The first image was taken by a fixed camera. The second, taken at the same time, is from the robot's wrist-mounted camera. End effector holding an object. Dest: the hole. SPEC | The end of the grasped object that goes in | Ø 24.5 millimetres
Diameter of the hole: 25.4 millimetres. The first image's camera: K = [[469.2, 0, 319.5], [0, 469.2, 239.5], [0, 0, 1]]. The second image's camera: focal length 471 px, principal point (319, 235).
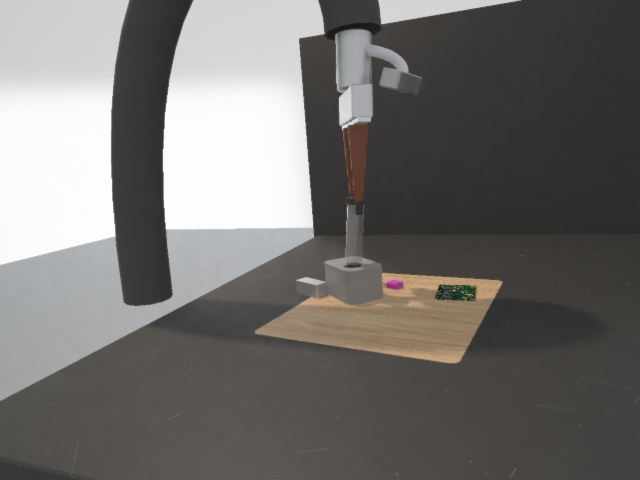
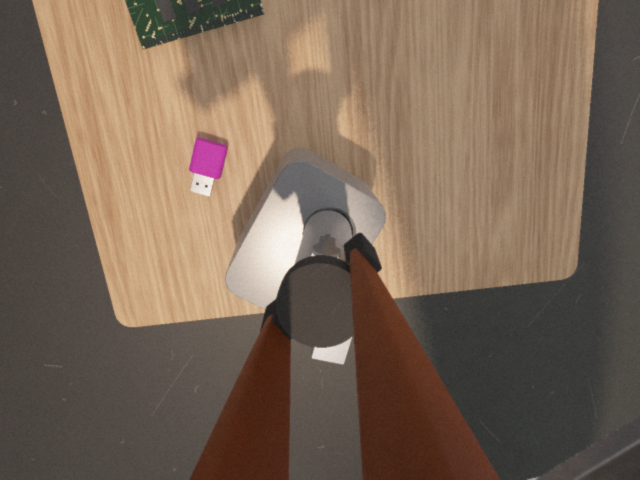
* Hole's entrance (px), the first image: (352, 265)
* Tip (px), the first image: (353, 263)
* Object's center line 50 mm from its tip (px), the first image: (354, 230)
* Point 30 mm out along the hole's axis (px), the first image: (351, 245)
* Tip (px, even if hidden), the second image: (327, 233)
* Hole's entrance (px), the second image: (329, 233)
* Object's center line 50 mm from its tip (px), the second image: (325, 262)
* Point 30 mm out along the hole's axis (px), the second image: (333, 253)
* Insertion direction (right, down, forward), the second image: [-0.05, -0.31, 0.95]
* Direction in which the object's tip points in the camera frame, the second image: [0.04, -0.25, 0.97]
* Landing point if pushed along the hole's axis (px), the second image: (327, 231)
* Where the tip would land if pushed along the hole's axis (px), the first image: (353, 265)
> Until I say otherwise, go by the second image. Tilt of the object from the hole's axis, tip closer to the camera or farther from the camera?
Farther
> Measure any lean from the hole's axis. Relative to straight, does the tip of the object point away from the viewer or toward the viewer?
away
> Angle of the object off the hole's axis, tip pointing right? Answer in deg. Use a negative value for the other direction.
+4
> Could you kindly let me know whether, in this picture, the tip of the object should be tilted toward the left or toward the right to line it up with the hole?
The tip should be tilted toward the left.
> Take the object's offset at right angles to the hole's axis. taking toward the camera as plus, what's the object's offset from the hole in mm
+1 mm
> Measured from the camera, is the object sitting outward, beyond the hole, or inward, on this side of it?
Inward
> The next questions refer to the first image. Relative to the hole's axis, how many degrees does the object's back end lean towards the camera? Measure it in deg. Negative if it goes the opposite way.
-2
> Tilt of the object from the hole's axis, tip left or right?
Left
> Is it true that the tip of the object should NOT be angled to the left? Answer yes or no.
yes
